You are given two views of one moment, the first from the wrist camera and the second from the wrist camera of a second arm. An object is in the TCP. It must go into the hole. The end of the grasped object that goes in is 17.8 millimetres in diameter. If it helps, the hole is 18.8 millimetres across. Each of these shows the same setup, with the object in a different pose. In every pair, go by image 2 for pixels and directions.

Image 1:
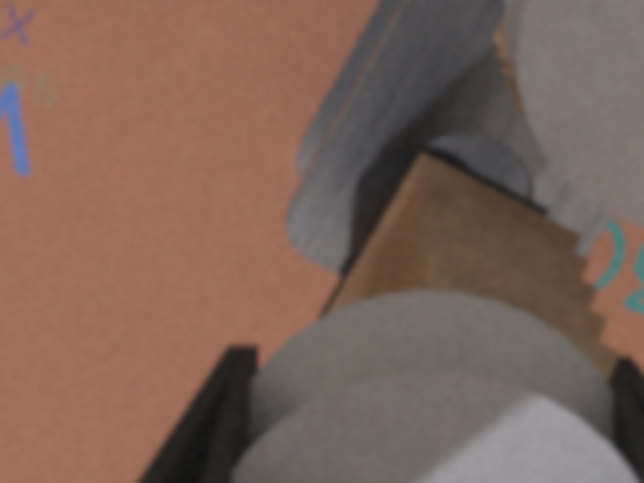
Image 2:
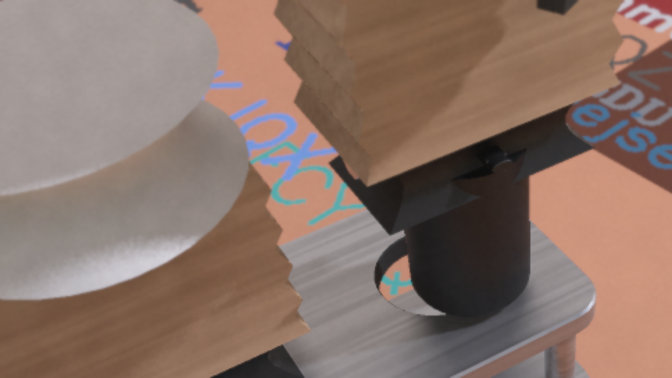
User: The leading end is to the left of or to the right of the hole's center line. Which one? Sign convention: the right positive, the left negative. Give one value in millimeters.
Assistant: 4.9

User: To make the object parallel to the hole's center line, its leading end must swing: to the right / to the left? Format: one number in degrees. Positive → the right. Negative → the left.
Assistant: 1

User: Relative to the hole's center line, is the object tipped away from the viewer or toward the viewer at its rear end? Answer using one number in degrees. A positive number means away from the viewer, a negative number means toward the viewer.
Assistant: 0

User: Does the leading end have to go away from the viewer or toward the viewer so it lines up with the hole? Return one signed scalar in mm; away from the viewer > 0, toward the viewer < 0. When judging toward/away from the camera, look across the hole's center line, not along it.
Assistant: 3.5
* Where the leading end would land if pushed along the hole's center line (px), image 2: (471,282)

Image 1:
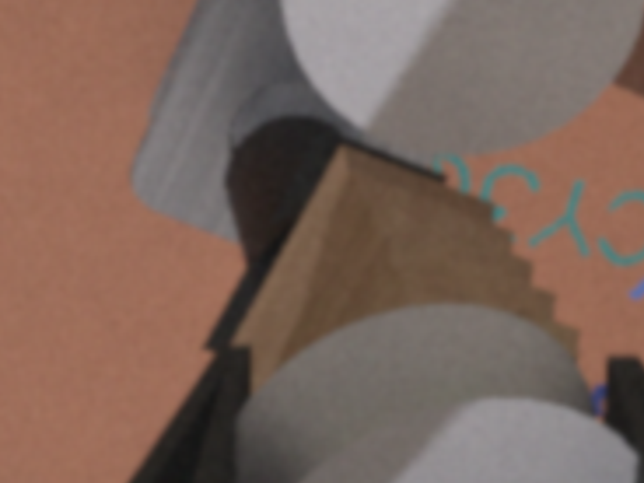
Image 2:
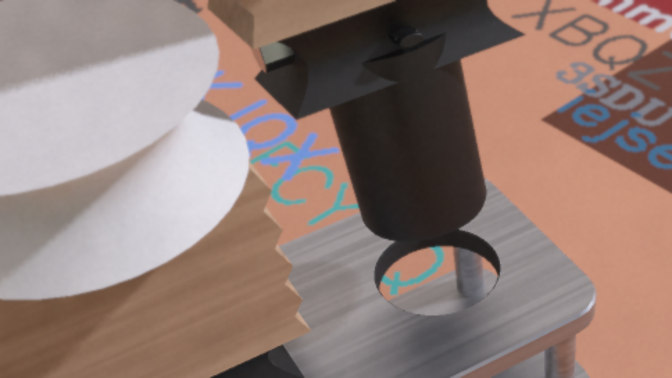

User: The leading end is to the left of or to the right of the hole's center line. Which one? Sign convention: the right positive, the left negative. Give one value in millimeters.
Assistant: -0.6

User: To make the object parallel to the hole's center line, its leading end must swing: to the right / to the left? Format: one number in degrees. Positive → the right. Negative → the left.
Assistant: -6

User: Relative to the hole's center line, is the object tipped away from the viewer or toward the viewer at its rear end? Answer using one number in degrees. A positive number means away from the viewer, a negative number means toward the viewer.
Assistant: 11

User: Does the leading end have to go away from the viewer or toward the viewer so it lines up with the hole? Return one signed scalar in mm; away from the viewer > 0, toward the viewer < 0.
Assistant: 1.7
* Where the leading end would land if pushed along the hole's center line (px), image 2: (434,278)

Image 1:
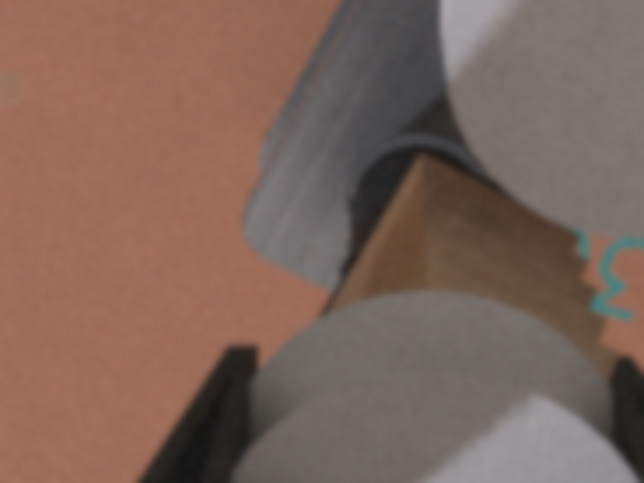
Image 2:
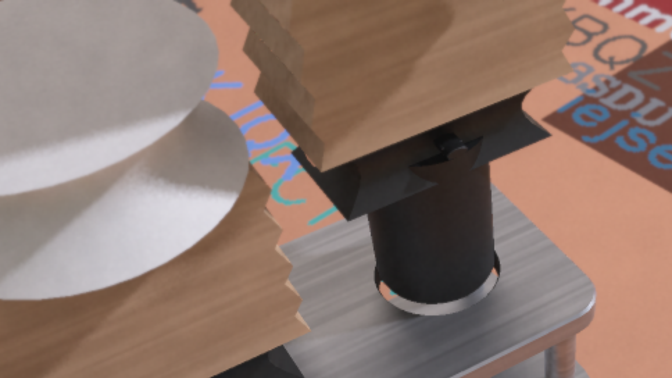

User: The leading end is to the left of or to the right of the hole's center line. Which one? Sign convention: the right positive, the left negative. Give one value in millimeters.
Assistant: 0.0

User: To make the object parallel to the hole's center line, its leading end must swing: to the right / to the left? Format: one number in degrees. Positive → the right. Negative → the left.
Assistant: 0

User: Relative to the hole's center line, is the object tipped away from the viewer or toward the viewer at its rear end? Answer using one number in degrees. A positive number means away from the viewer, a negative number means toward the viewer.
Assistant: 0

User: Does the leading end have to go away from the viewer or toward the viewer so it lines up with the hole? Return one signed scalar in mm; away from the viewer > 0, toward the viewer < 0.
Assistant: 0.0
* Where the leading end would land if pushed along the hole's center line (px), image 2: (437,269)

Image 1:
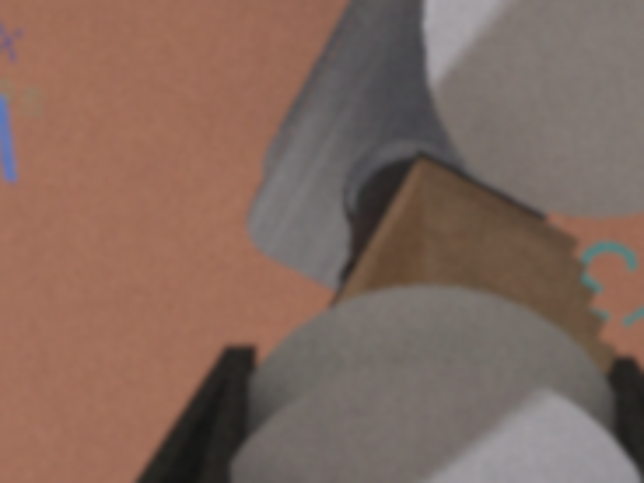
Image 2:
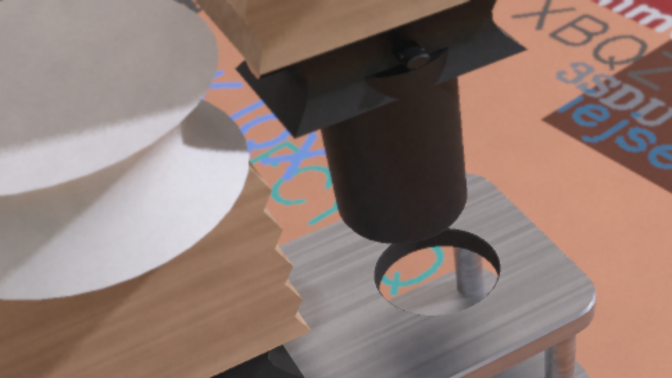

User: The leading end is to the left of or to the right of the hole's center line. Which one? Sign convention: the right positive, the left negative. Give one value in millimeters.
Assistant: -3.6

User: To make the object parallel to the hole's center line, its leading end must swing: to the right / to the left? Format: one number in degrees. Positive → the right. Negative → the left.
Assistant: 0

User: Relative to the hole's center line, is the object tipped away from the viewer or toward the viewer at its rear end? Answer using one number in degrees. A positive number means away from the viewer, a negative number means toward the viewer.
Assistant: 0

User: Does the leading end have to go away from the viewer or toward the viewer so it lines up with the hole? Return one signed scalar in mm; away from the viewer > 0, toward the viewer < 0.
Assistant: 2.8
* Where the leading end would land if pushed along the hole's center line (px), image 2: (415,285)
